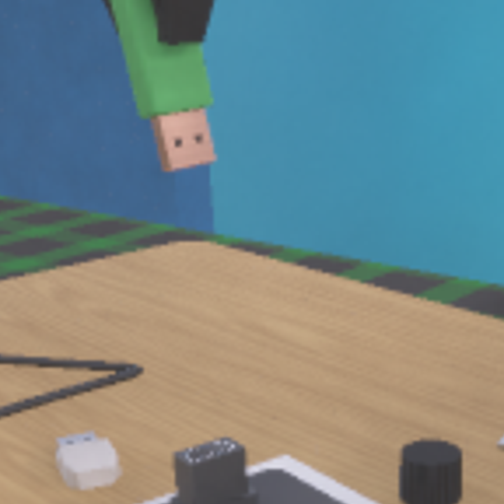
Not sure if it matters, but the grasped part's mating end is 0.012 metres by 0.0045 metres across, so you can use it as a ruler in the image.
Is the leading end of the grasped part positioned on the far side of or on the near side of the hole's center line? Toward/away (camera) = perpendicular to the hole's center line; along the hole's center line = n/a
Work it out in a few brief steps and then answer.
Bottom at (189, 166), hole at (209, 450)
Gap along the axis ≈ 69.7 mm
Pushed straight in, it lands at (214, 441)
Its miss has a component of 8.8 px to the far side
Scale that way ≈ 1.55 px/mm
Offset = 8.8 / 1.55 = 5.7 mm
Answer: Far side

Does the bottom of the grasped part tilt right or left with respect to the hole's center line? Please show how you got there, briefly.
Bottom at (189, 166)
20 mm back along its center line: (168, 75)
If it were straight, that would be at (181, 73)
The difference has a component of 13.1 px left
At about 4.49 px/mm, that's 13.1 / 4.49 = 2.9 mm
Its back end leans asin(2.9 / 20) = 8° that way, so its bottom points right
Answer: Right

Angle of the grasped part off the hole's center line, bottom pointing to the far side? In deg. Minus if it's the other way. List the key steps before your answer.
If it were straight, the grasped part would be seen about 80° from end-on
It's seen about 89° from end-on
Its back end leans 89 - 80 = 9° to the far side, so its bottom points to the near side
Answer: -9
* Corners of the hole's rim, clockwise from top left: (183, 453), (224, 440), (234, 446), (193, 460)
